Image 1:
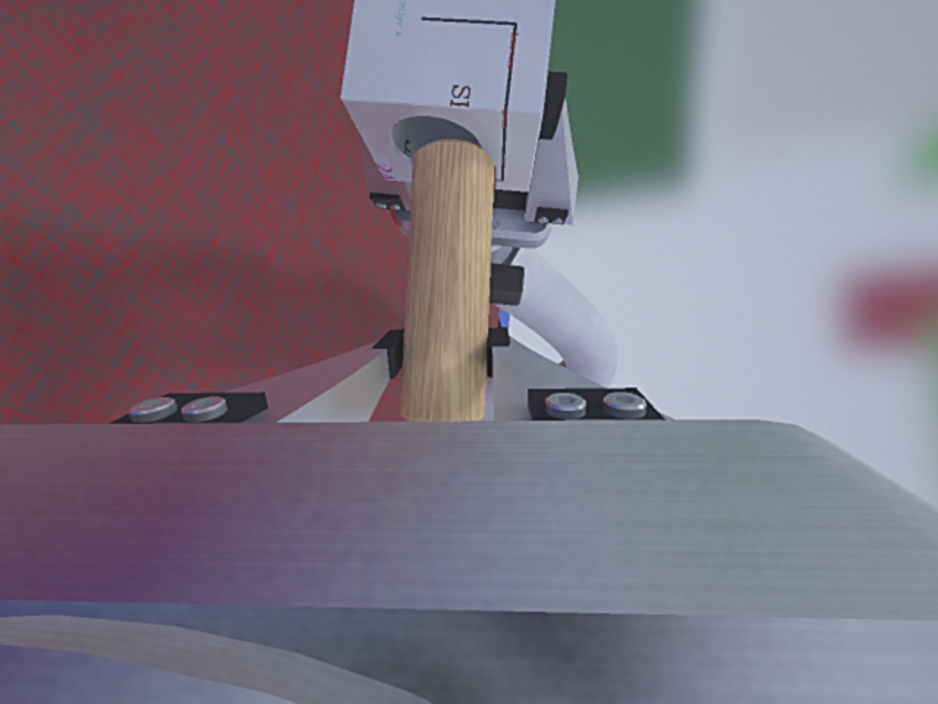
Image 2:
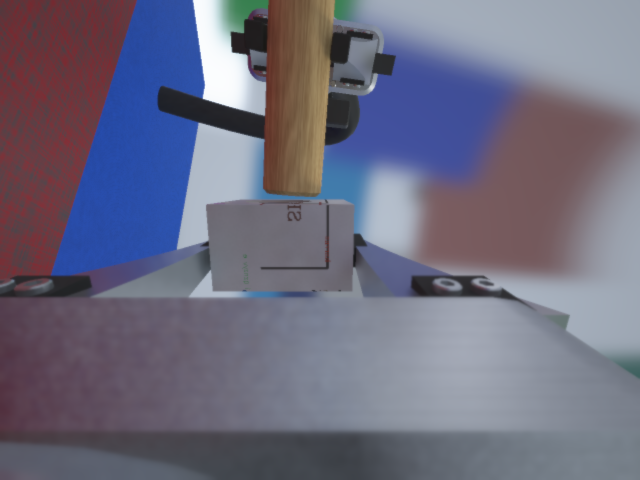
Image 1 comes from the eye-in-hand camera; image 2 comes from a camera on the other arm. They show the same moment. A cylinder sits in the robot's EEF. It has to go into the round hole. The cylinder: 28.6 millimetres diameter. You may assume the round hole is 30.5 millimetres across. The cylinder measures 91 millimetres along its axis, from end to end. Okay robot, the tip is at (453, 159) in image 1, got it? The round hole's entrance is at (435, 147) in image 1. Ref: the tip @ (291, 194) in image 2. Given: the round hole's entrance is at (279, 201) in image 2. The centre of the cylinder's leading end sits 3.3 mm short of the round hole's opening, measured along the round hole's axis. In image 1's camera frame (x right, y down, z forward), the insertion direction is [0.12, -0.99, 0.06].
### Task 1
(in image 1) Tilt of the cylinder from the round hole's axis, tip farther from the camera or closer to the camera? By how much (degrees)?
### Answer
0°

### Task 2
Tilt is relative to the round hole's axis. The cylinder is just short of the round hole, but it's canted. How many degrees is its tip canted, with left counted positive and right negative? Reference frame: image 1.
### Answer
+4°
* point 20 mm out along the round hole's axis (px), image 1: (428, 202)
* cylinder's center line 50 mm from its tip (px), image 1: (447, 300)
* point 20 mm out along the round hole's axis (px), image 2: (277, 160)
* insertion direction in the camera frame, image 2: [0.00, 0.98, 0.19]
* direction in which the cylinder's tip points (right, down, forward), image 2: [-0.07, 0.98, 0.21]
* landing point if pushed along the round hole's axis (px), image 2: (292, 201)
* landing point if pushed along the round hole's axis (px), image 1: (454, 150)

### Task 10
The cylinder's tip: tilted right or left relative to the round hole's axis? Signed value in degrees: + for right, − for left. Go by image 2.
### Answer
-4
